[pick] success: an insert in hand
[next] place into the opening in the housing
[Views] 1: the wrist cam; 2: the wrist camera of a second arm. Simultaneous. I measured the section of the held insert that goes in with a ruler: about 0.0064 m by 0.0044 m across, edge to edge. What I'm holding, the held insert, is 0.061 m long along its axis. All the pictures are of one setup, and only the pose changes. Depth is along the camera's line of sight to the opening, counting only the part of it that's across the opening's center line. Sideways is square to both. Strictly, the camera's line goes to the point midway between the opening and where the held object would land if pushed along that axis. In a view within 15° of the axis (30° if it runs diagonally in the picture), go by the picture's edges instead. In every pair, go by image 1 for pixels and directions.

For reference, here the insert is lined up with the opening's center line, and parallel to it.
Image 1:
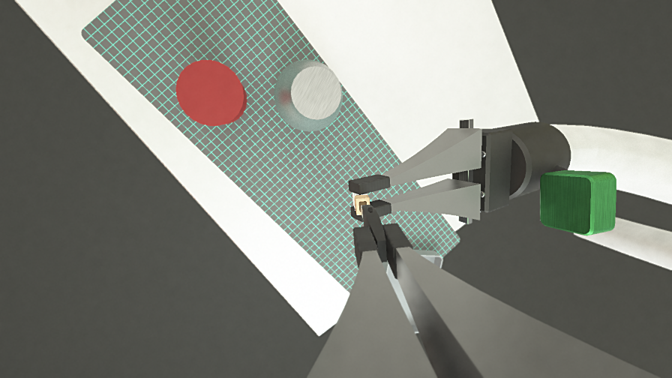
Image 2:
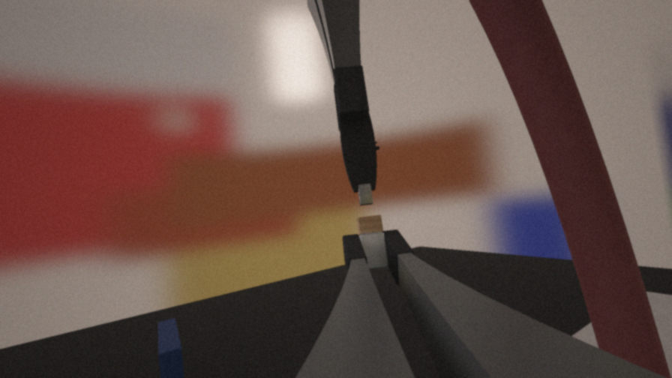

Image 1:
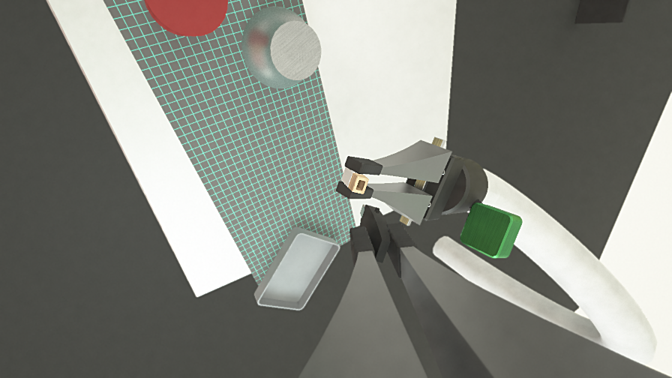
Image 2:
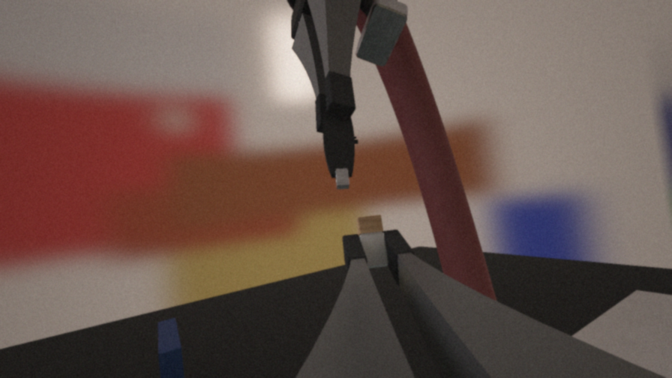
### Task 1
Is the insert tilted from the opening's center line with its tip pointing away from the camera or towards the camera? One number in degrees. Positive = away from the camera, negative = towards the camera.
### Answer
+16

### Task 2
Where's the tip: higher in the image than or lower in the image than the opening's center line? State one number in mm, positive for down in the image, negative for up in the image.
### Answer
+9
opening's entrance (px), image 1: (360, 185)

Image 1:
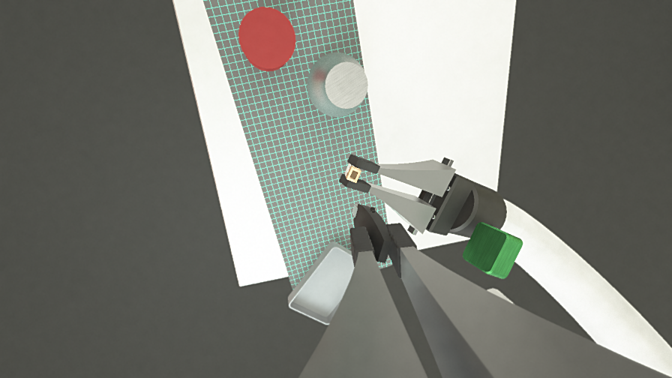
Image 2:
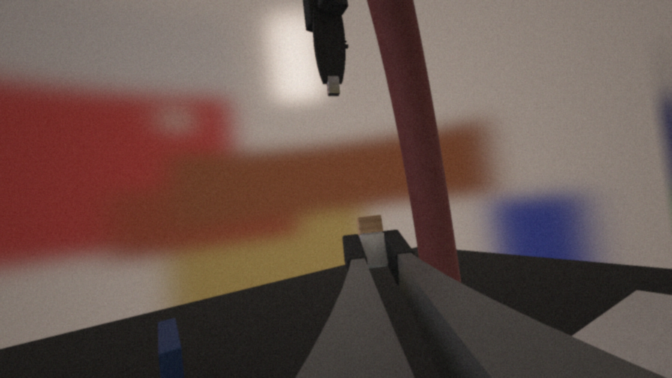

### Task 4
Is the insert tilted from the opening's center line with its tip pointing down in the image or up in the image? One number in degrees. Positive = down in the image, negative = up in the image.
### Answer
-1

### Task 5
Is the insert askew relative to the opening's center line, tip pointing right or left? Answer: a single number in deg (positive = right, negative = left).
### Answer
-6

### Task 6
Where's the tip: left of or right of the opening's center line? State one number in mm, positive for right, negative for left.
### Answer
-5
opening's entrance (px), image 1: (353, 175)

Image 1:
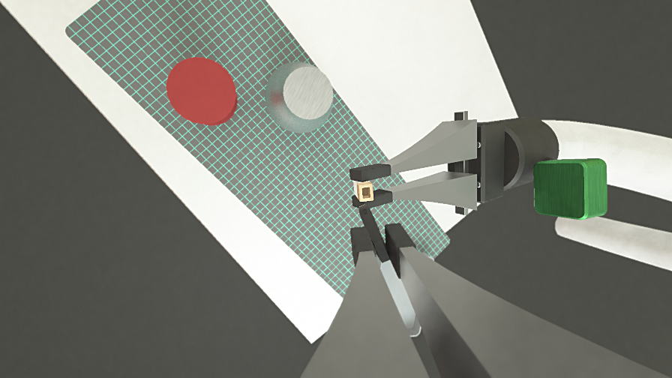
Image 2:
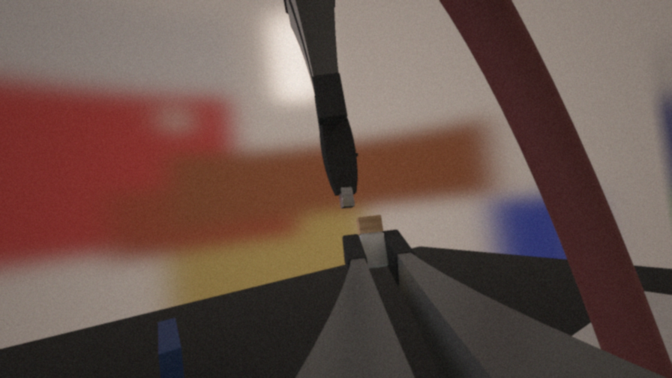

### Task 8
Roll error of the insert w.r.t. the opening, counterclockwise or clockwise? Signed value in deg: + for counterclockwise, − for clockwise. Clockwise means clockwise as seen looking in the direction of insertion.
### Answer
+18

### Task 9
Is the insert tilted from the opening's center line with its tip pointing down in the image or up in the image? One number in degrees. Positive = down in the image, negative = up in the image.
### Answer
-2

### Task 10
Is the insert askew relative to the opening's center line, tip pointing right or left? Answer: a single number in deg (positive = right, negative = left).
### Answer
+3

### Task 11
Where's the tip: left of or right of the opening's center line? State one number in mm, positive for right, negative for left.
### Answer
-2
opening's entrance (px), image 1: (366, 192)
